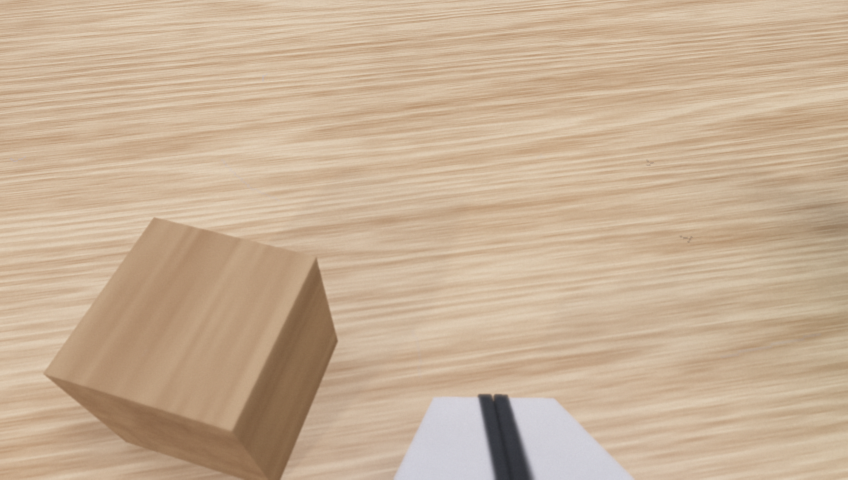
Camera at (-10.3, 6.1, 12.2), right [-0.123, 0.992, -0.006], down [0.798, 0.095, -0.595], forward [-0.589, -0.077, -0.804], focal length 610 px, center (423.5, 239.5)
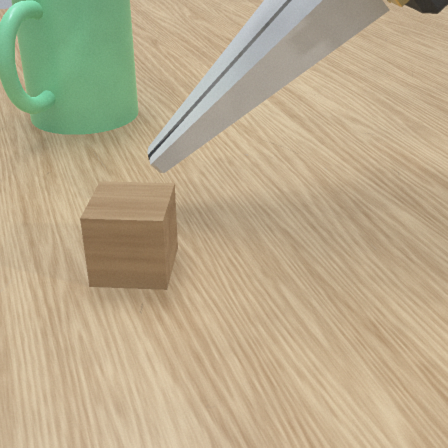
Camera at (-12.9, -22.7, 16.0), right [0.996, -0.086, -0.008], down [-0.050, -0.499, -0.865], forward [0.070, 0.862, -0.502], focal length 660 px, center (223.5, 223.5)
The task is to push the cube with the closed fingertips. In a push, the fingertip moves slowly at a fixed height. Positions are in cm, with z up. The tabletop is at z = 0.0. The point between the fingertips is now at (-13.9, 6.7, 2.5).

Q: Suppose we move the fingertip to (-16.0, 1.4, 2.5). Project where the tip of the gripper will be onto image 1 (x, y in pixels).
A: (217, 279)

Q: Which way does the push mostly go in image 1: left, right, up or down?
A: left

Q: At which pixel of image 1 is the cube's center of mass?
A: (215, 354)

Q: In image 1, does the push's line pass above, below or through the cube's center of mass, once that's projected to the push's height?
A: Above it

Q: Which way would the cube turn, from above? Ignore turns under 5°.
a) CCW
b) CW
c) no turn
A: a
